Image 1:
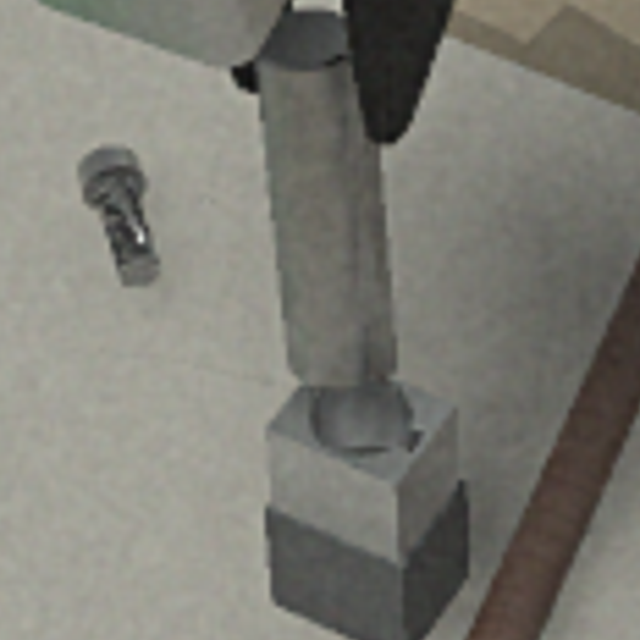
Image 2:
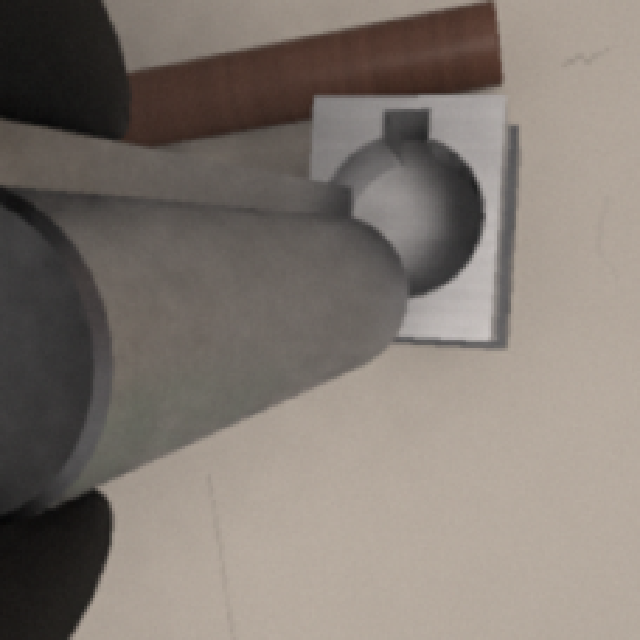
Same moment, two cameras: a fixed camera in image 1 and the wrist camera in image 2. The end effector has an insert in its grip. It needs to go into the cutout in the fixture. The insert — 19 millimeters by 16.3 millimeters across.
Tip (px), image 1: (336, 358)
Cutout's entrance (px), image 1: (361, 416)
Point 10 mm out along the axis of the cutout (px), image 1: (358, 376)
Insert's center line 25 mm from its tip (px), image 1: (325, 244)
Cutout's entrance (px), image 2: (400, 216)
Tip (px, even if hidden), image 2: (330, 293)
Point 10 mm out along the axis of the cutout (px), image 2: (388, 205)
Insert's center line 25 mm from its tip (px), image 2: (251, 307)
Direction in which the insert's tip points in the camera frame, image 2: [0.37, -0.11, 0.92]
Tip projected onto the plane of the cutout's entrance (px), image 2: (336, 294)
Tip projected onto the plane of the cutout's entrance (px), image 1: (337, 372)

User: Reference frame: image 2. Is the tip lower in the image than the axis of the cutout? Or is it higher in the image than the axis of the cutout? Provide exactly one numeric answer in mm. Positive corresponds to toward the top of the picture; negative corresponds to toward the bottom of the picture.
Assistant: -8.0

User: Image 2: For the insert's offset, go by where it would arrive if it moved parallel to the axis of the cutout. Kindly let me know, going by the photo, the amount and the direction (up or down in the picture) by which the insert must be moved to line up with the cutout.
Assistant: Up, 8.0 mm

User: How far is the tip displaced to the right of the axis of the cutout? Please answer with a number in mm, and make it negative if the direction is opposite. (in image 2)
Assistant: -6.7

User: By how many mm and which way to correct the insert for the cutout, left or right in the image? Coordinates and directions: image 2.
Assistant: 6.7 mm right

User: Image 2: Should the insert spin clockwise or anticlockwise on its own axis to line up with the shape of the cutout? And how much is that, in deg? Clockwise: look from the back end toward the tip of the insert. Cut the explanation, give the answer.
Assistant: 0°

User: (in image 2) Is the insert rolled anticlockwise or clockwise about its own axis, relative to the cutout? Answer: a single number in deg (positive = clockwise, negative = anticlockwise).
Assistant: 0

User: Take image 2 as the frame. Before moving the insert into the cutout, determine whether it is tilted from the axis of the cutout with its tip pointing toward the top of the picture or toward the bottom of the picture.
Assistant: Up

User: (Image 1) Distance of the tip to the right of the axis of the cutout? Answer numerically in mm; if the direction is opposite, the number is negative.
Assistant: -3.5

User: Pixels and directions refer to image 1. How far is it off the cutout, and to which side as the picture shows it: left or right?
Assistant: 3.5 mm to the left
